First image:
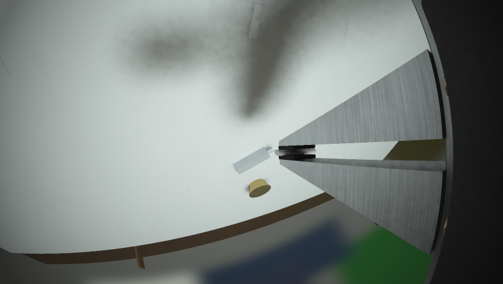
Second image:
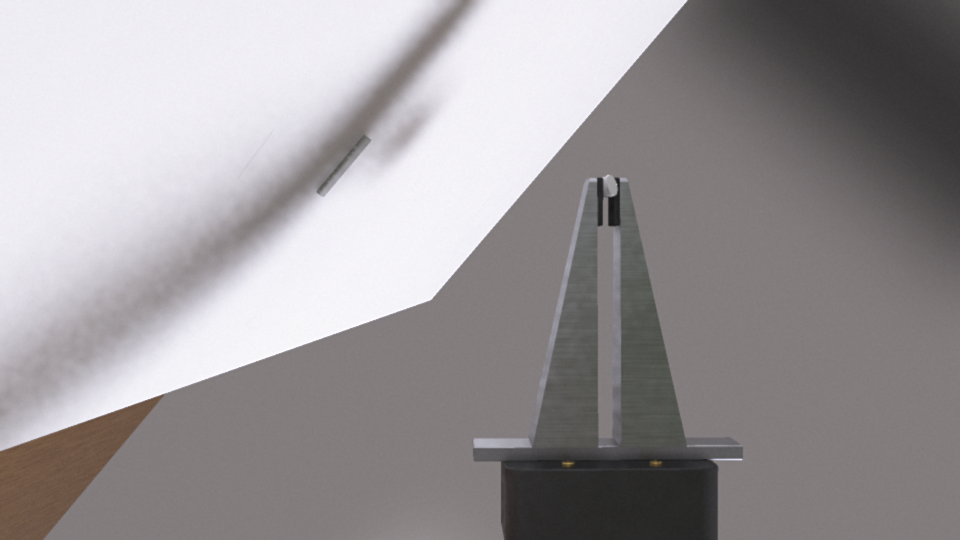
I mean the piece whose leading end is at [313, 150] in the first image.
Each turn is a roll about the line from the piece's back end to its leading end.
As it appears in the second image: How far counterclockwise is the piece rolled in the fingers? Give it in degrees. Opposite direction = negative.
16
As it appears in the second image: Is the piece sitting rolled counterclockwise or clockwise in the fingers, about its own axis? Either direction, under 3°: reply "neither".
Counterclockwise
